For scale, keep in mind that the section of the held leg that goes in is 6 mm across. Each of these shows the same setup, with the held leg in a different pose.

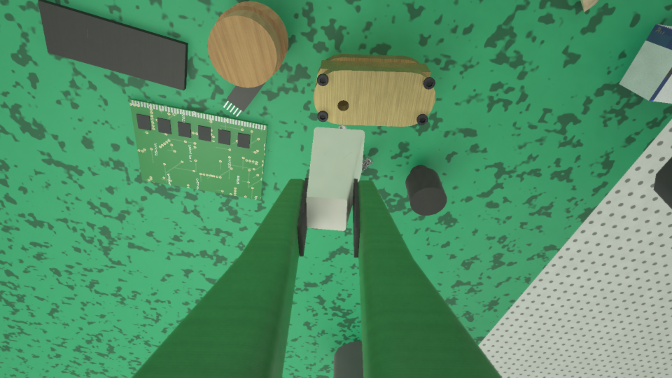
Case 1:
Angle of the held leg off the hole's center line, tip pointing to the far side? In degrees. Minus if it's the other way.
+3
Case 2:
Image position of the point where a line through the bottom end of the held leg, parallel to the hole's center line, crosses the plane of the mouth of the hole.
[342, 111]
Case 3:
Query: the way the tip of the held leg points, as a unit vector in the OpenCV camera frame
[0.10, -0.56, 0.82]

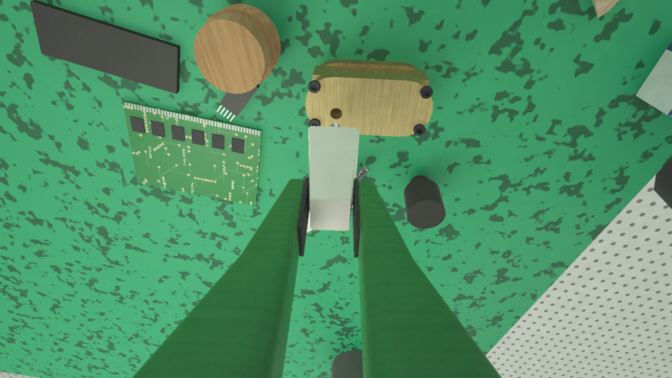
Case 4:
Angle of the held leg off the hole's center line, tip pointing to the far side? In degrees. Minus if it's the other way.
+2
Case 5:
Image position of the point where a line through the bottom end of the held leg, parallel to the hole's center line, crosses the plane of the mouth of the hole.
[336, 116]
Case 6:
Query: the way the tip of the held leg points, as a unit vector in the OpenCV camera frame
[0.02, -0.59, 0.81]

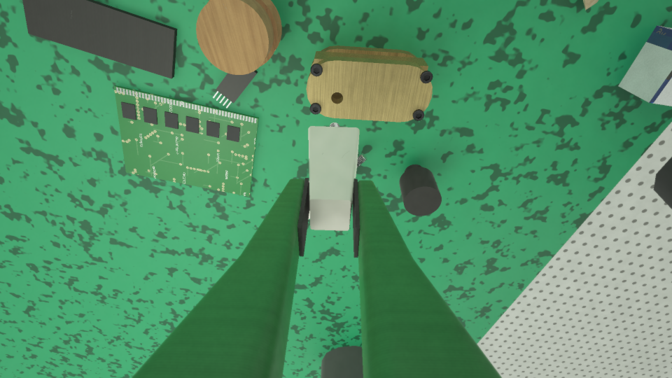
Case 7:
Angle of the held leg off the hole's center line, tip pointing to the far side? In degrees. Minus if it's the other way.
0
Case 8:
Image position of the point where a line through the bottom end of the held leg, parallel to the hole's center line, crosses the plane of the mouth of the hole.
[335, 112]
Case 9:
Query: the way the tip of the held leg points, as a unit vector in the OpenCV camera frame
[0.02, -0.59, 0.81]

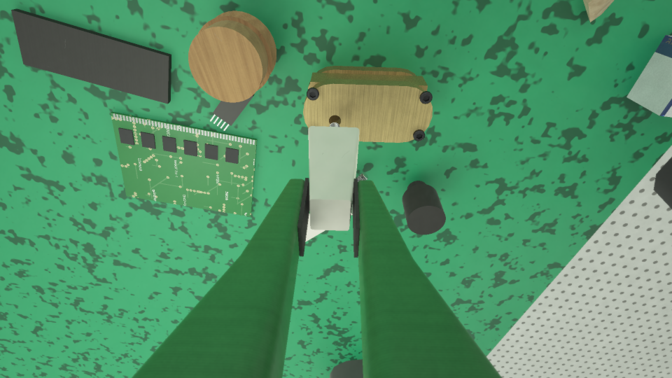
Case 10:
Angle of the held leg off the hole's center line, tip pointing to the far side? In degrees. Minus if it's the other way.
0
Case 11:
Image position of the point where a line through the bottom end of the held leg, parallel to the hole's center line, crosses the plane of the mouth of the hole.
[334, 120]
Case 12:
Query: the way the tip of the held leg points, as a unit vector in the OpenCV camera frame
[0.02, -0.59, 0.81]

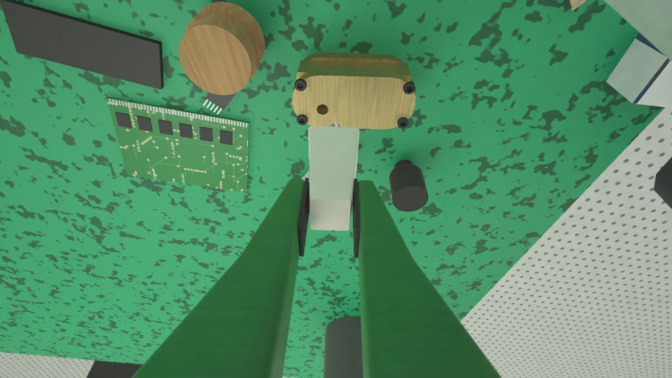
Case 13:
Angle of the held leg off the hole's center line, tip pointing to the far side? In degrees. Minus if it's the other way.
+7
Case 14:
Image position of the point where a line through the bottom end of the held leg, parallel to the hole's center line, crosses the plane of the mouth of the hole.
[335, 108]
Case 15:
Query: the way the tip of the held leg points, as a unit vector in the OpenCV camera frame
[0.02, -0.59, 0.81]

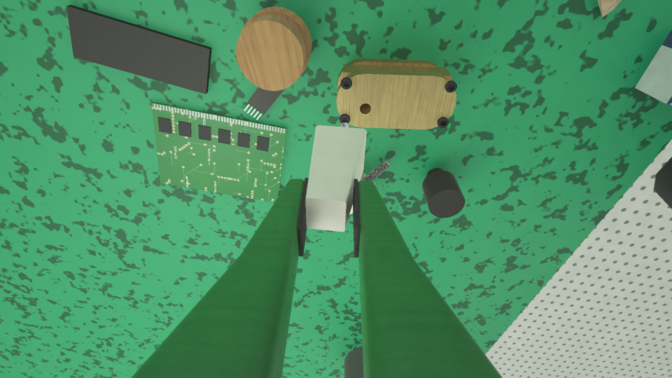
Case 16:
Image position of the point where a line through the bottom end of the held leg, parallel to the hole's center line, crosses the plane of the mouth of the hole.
[345, 107]
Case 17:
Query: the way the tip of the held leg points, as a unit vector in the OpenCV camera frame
[0.12, -0.58, 0.80]

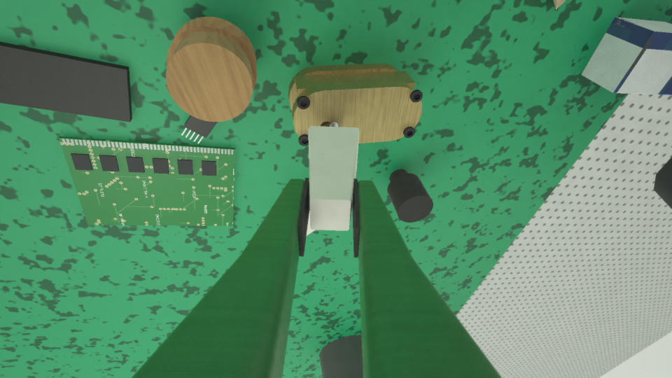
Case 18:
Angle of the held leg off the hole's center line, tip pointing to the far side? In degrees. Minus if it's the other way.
+9
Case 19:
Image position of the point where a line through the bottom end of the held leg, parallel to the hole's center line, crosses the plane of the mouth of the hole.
[334, 126]
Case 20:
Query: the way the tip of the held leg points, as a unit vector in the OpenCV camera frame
[0.02, -0.59, 0.81]

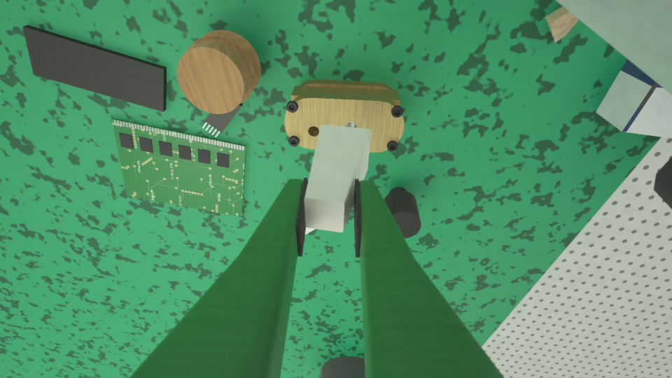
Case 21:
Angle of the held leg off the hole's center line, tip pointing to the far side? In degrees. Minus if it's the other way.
-2
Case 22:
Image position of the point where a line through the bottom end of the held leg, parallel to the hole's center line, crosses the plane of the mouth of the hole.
[352, 113]
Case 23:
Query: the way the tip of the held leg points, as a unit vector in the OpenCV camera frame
[0.17, -0.59, 0.79]
